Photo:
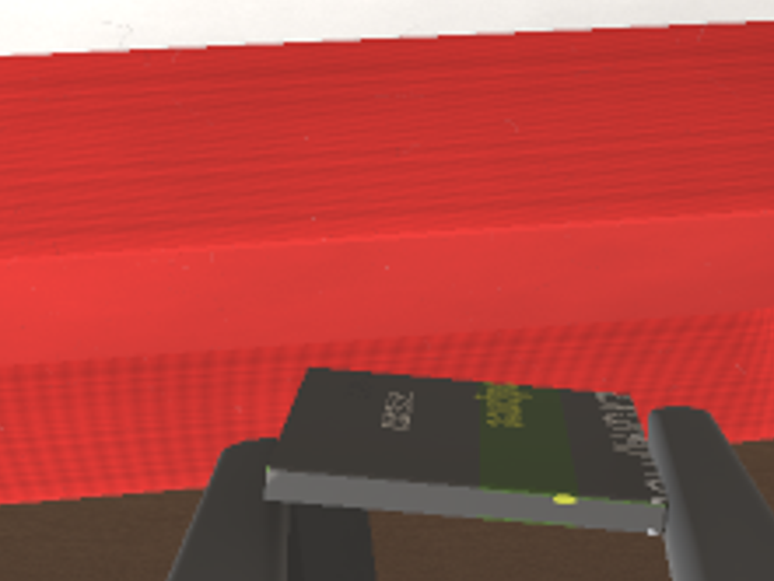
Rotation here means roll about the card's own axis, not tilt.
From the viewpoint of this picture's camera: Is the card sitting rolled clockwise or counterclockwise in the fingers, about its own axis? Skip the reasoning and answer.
clockwise
